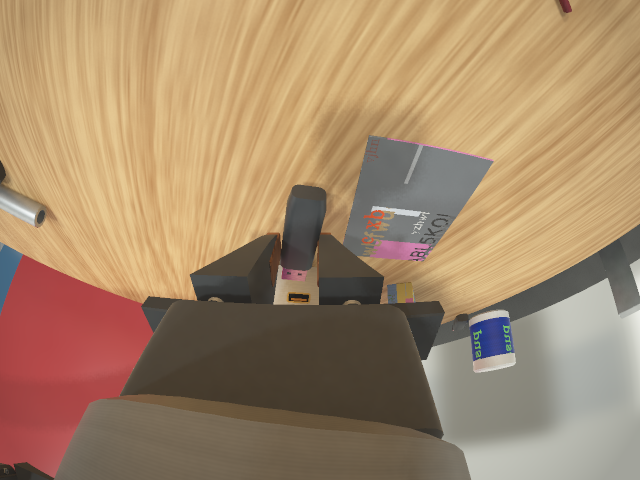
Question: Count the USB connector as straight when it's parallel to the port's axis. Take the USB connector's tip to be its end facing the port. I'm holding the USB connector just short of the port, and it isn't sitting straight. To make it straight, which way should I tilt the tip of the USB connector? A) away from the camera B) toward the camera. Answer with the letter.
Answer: A

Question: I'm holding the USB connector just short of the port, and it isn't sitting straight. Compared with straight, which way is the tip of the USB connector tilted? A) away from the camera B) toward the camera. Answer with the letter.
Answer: B

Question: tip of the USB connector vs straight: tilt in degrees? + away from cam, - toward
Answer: -8°

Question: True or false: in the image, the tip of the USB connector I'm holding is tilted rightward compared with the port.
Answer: False

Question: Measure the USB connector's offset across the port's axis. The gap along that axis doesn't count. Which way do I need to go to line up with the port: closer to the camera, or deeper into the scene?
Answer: Deeper into the scene.
